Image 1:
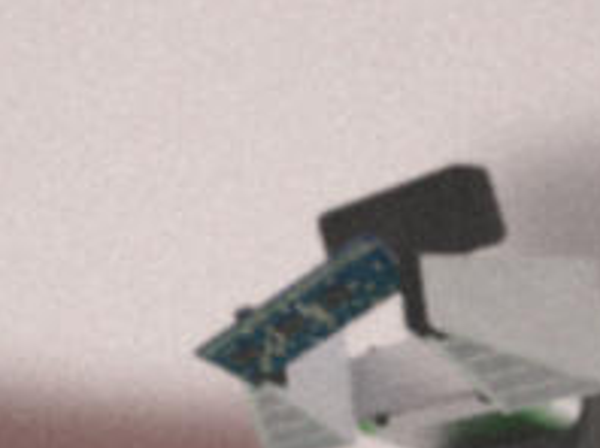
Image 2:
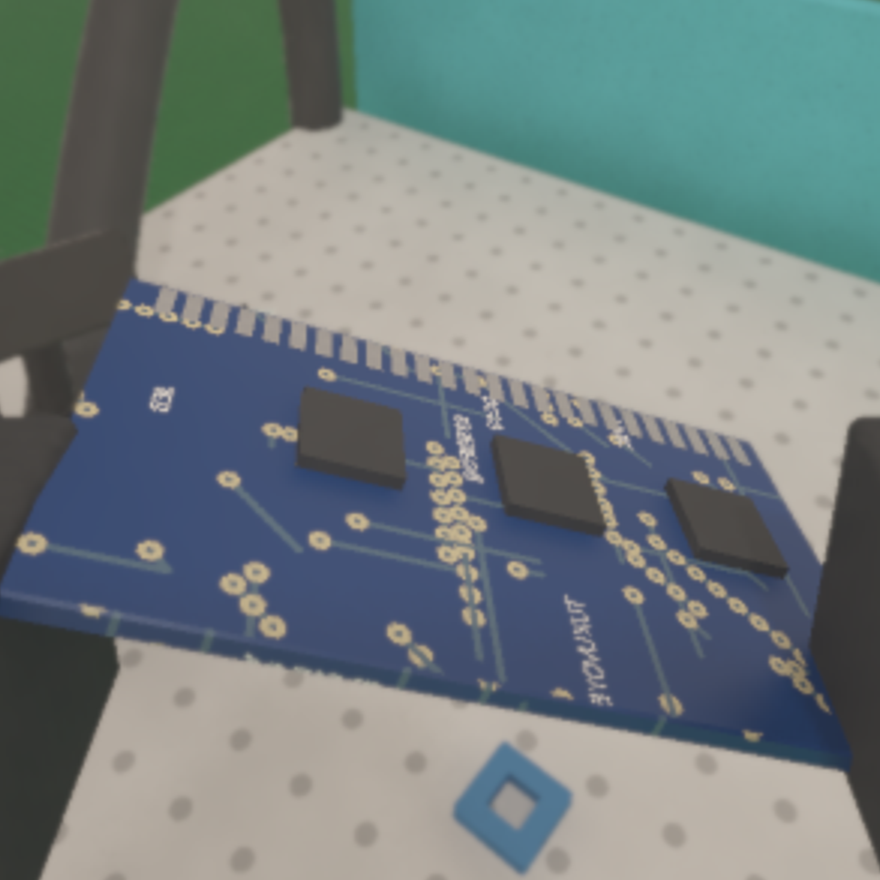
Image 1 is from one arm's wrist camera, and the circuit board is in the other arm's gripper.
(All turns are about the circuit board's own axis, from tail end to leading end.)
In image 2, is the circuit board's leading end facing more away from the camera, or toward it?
Away

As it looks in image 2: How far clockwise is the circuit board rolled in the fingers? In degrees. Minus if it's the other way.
+21
